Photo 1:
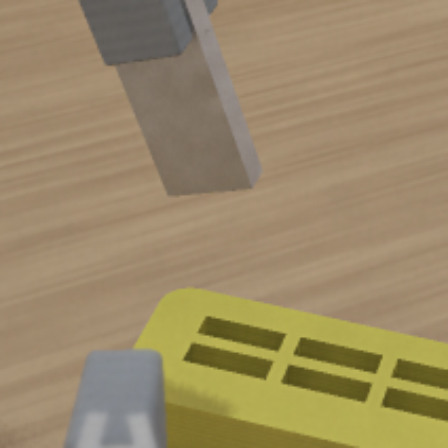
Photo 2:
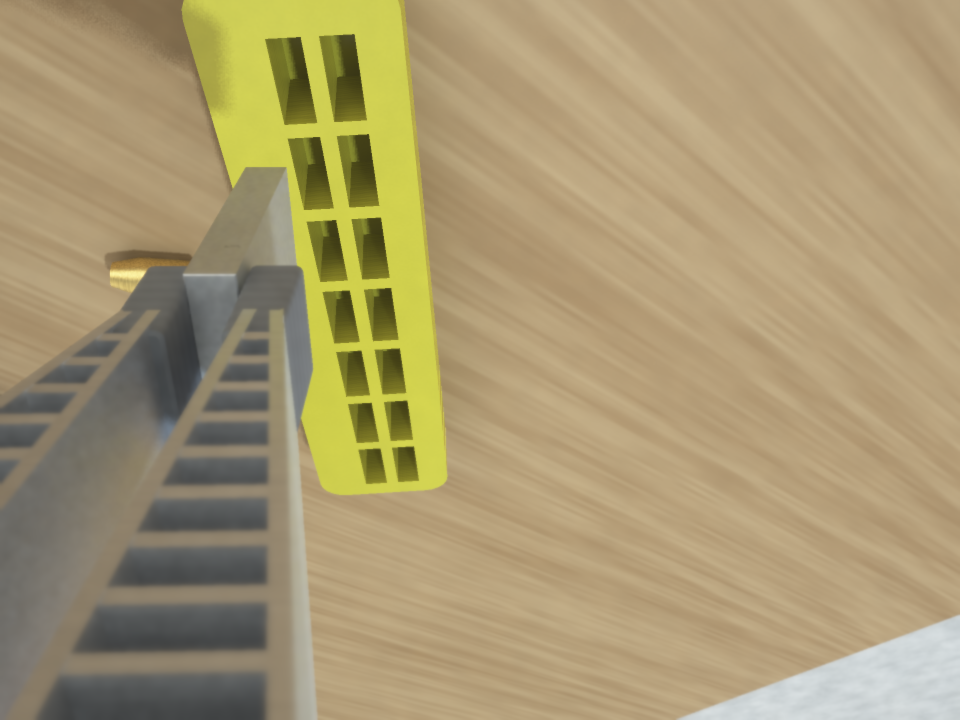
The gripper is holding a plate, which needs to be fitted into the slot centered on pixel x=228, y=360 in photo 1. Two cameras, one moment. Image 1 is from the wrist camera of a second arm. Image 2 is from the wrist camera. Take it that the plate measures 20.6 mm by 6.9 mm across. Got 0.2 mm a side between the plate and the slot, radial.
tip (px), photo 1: [215, 184]
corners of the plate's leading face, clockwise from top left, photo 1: [179, 179], [263, 171], [252, 189], [168, 197]
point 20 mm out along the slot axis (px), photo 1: [229, 294]
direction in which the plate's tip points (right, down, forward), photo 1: [0.29, 0.71, 0.64]
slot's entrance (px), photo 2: [292, 82]
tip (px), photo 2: [272, 223]
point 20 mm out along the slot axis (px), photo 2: [285, 142]
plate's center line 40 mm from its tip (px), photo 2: [224, 333]
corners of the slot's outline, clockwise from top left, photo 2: [264, 38], [300, 37], [317, 123], [284, 124]
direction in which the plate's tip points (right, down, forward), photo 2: [-0.03, -0.51, 0.86]
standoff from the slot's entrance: 4.81 cm
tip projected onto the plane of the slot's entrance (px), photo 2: [292, 65]
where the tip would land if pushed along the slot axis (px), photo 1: [213, 355]

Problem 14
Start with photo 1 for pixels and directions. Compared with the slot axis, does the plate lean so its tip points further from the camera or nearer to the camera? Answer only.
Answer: nearer

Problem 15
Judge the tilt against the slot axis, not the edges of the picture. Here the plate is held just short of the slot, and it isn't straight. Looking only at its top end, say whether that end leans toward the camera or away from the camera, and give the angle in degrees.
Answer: Away from the camera, 5°

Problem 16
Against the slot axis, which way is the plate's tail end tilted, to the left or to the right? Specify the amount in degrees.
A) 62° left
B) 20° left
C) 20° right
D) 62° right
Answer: B

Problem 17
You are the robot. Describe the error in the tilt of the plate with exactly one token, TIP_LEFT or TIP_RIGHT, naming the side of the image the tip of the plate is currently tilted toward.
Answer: TIP_RIGHT

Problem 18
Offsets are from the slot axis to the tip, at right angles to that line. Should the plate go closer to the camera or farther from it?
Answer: Closer

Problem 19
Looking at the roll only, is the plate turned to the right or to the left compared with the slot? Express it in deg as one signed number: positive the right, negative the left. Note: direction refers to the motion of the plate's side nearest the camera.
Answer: -2

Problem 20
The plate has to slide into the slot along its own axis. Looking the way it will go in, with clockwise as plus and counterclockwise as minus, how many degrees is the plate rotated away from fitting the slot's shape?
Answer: +2°
